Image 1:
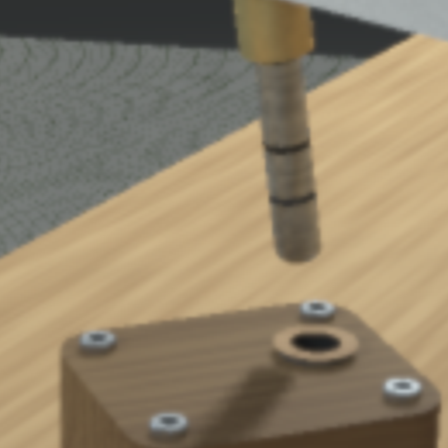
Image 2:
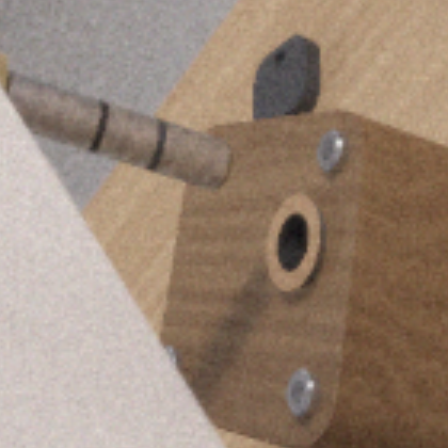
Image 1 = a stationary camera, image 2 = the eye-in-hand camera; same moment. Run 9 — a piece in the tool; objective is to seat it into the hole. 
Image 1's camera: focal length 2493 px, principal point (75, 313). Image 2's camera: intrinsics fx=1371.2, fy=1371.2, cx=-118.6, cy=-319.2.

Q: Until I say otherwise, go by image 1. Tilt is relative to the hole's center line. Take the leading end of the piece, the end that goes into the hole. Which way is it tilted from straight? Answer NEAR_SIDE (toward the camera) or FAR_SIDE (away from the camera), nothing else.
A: FAR_SIDE

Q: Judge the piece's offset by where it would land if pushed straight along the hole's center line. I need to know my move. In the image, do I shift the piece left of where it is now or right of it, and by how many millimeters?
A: Right of it, 3 mm

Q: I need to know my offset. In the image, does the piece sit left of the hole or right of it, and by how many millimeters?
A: Left of it, 3 mm

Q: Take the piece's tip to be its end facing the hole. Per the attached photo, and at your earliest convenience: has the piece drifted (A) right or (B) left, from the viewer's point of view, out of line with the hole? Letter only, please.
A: B

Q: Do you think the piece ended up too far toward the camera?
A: No

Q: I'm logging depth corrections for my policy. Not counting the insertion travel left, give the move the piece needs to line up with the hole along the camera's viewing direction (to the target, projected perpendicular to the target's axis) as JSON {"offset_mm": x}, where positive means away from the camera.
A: {"offset_mm": -5}

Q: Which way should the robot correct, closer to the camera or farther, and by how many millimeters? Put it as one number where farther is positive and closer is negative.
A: -5 mm

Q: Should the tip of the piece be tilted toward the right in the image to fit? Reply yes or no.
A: no
